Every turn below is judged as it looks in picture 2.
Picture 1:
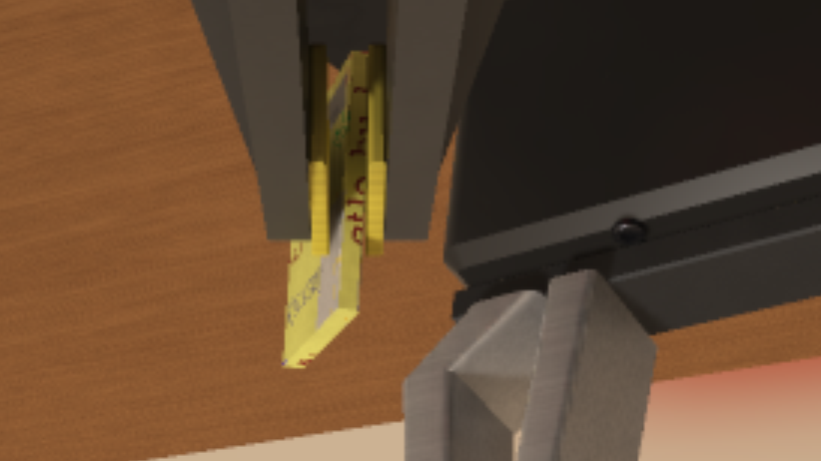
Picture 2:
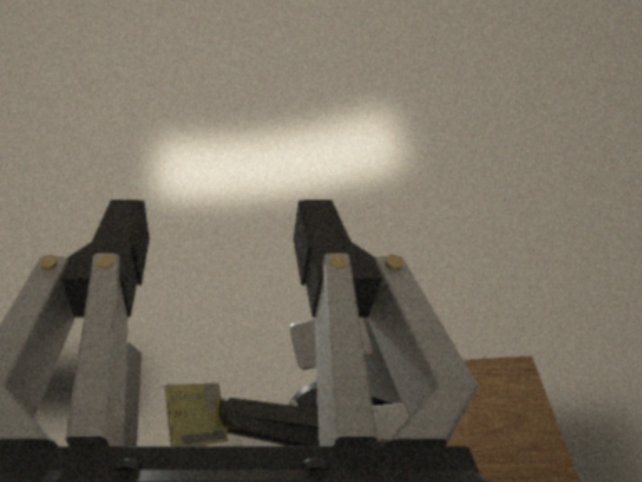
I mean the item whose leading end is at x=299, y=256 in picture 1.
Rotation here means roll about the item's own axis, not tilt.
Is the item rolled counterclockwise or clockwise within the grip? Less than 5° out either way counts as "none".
none
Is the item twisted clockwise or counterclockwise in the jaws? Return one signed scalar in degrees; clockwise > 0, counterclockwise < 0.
-4
